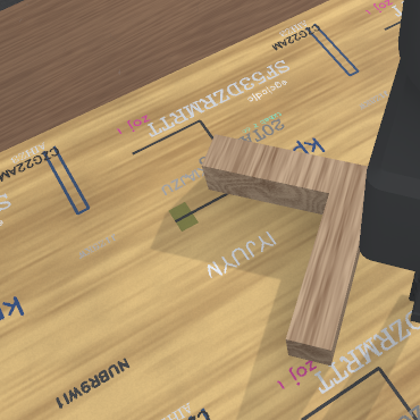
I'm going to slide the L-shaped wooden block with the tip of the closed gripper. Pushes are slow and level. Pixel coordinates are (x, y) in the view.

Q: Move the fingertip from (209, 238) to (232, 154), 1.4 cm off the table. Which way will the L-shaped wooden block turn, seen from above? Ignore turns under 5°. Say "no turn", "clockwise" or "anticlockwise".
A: clockwise

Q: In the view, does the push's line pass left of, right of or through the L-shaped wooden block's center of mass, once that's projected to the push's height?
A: Left of it
